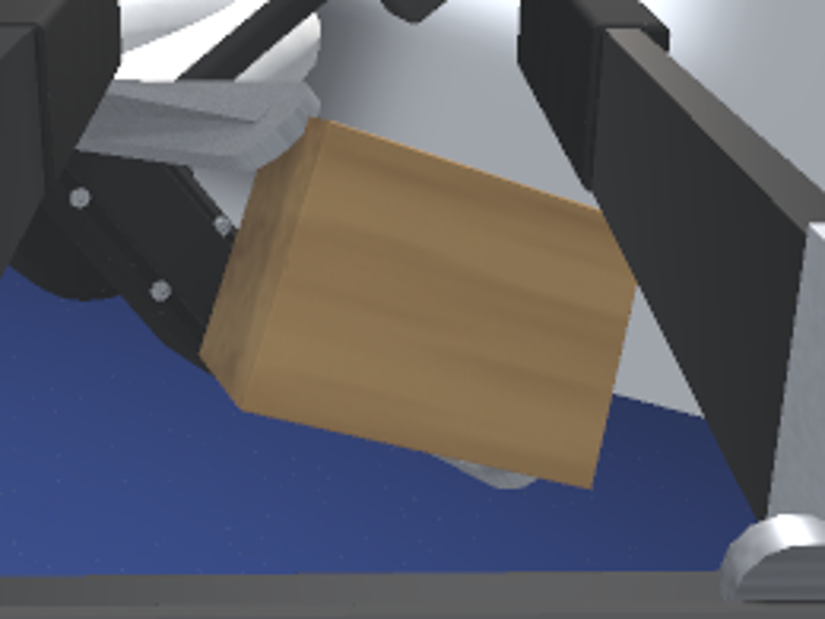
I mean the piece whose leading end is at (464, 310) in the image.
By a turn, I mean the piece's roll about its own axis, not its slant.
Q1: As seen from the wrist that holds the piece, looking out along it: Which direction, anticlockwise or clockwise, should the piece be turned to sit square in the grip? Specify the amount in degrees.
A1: anticlockwise, 31°
